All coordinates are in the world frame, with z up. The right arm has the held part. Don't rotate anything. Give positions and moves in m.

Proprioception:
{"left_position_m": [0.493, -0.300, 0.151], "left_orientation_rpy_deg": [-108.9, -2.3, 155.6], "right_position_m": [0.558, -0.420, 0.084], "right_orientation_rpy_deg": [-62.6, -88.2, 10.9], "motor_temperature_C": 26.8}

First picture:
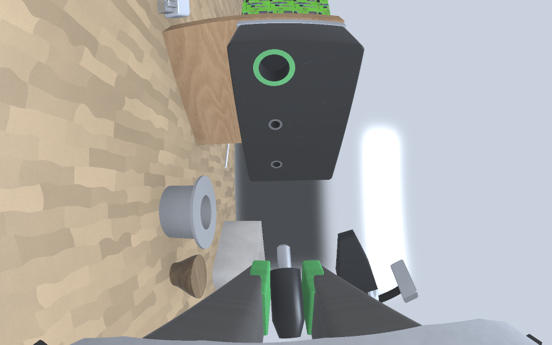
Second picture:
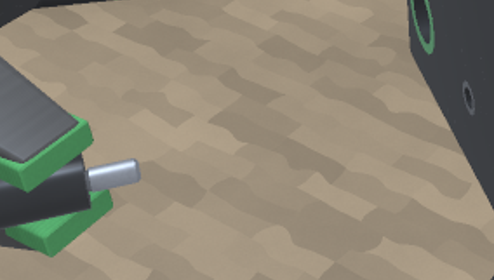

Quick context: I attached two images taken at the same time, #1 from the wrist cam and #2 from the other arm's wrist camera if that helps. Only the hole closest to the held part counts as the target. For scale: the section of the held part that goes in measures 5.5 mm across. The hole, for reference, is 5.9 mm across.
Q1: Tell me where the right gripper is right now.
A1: [0.558, -0.420, 0.084]
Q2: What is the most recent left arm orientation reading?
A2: [-108.9, -2.3, 155.6]
